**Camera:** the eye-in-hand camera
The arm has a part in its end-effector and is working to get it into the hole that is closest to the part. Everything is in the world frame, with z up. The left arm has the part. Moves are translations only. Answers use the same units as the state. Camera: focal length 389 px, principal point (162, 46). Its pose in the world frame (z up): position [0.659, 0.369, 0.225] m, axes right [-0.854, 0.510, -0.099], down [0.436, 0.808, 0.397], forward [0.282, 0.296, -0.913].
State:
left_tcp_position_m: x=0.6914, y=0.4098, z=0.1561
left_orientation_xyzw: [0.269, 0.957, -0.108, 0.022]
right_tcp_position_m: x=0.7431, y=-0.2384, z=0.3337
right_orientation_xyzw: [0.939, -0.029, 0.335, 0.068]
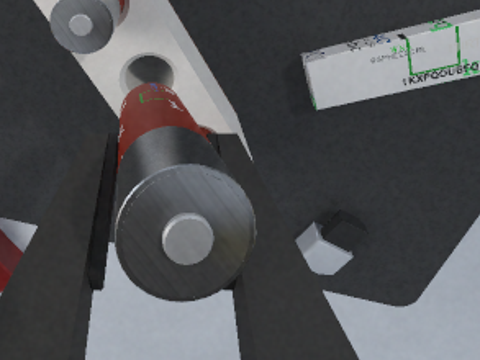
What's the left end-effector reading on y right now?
0.4098
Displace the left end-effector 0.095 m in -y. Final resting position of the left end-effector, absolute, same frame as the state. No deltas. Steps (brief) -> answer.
Now at x=0.6914, y=0.4098, z=0.1561
Move by x=0.0000, y=-0.0950, z=0.0000
x: 0.6914 + 0.0000 = 0.6914
y: 0.4098 - 0.0950 = 0.3148
z: 0.1561 + 0.0000 = 0.1561
Final answer: x=0.6914, y=0.3148, z=0.1561
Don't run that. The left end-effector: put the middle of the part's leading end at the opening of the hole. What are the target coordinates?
x=0.6992, y=0.4131, z=0.1239
